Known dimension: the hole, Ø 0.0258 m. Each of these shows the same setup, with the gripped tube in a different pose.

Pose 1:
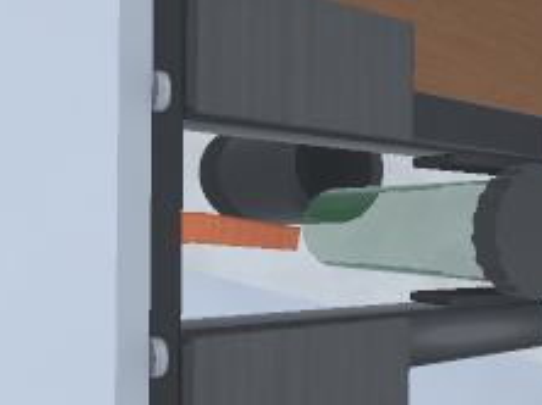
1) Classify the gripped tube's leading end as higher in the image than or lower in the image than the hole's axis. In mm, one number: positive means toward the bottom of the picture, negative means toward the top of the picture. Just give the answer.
18.4
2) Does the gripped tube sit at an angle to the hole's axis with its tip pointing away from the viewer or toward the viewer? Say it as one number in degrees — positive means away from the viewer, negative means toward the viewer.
2.3
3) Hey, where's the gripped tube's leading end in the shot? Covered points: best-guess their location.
(337,228)
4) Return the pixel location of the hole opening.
(335,165)
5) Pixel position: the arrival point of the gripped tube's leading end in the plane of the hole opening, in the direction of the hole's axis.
(336,228)
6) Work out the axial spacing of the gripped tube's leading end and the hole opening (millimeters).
0.6 mm

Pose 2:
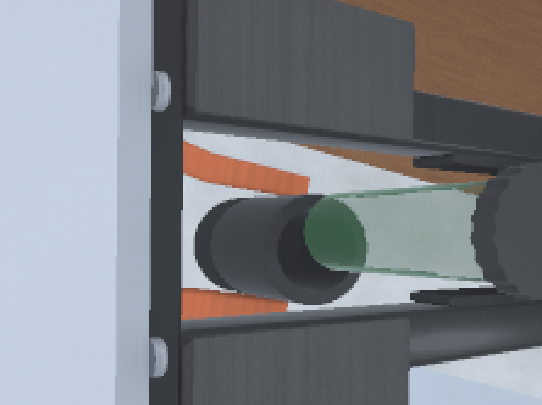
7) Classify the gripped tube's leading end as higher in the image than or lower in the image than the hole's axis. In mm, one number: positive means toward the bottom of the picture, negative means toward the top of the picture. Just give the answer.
-5.7
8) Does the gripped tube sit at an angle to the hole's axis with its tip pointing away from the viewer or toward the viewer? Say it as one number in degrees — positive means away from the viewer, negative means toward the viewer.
0.7
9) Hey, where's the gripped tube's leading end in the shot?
(339,231)
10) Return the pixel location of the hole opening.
(318,249)
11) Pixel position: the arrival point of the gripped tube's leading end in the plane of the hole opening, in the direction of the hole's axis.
(322,231)
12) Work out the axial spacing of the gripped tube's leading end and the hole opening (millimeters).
10.3 mm

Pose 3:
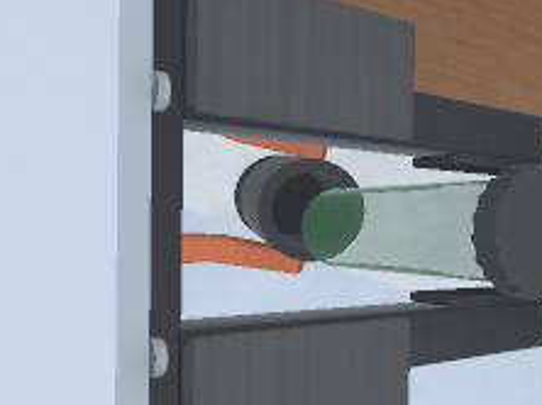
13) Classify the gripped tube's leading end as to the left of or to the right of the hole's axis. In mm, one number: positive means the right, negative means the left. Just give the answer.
0.6
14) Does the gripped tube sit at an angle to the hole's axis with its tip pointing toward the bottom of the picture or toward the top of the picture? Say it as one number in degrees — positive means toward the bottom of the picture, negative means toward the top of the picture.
4.8
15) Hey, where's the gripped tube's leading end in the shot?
(337,228)
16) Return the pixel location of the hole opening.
(313,210)
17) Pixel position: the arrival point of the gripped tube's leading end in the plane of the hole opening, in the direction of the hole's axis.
(315,218)
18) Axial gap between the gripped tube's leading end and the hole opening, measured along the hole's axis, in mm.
Can't tell exactly when looking along the axis: roughly 22 to 47 mm. A look from the side would help.
